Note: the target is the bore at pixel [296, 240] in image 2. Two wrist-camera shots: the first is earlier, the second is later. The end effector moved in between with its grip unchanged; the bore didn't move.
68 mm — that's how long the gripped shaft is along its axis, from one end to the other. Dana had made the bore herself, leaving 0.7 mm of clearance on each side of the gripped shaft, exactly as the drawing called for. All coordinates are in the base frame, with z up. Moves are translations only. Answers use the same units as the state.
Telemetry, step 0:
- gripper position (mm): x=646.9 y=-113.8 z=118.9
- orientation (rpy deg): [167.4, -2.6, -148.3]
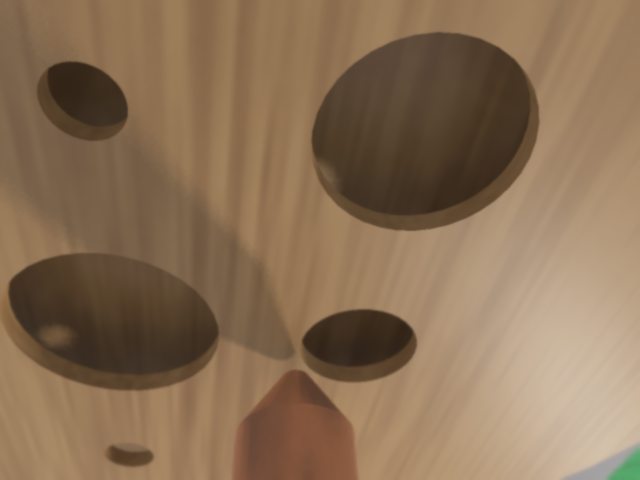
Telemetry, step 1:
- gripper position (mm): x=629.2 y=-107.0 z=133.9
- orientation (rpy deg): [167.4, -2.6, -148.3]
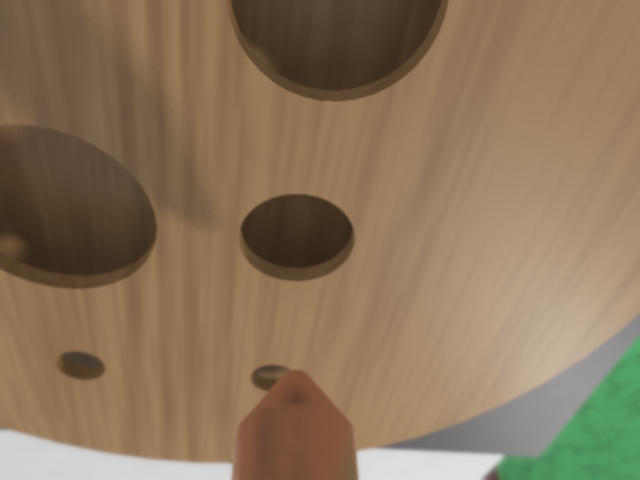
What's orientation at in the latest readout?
[167.4, -2.6, -148.3]
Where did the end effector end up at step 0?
x=646.9 y=-113.8 z=118.9
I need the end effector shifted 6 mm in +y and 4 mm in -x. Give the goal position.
x=625.2 y=-101.0 z=133.9
